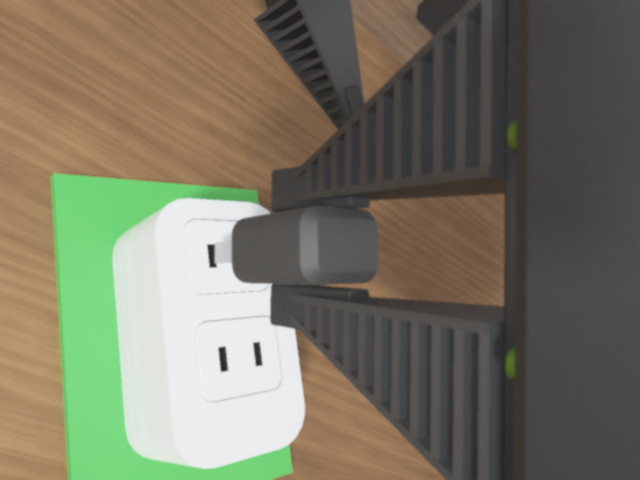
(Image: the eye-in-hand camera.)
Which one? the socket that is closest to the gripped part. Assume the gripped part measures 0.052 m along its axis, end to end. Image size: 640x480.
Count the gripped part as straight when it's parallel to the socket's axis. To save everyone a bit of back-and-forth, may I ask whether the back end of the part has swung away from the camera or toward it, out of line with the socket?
Toward
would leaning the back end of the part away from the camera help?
yes
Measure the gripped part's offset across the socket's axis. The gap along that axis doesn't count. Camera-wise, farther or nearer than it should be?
Nearer
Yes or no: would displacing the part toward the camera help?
No
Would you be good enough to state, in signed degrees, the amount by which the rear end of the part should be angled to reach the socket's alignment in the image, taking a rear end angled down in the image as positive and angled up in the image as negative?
-9°
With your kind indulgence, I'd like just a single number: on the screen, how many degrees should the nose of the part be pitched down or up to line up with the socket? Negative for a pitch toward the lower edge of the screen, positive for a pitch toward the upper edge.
-9°
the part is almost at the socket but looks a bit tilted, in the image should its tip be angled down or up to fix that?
its tip should be angled down.
